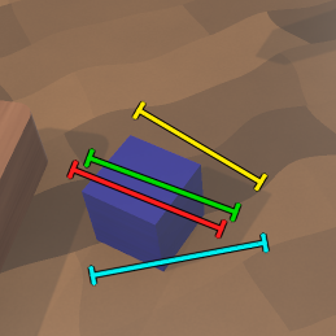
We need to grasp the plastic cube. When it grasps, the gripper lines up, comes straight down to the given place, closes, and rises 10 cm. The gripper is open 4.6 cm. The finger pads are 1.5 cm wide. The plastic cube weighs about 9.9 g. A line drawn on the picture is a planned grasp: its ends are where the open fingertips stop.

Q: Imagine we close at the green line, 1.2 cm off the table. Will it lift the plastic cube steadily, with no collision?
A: Yes.
